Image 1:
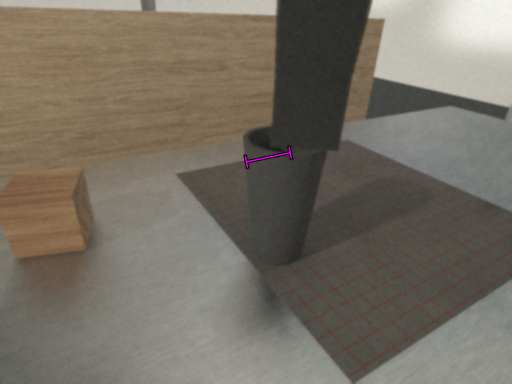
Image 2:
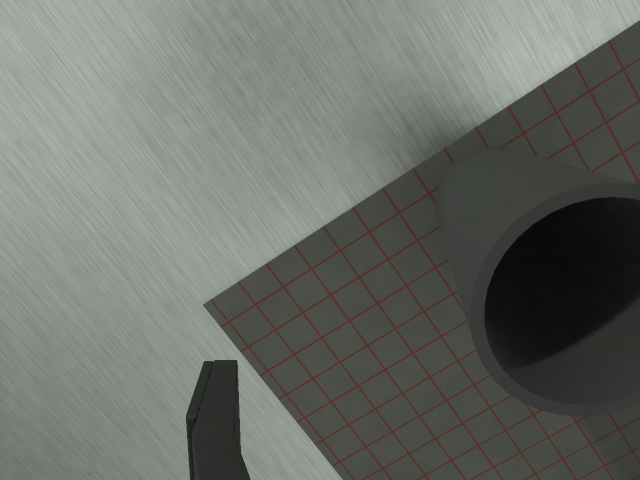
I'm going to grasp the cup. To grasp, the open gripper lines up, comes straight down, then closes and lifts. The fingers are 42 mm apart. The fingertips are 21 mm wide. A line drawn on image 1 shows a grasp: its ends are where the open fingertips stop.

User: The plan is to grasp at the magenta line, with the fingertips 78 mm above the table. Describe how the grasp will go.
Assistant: A finger hits the cup on the way in.
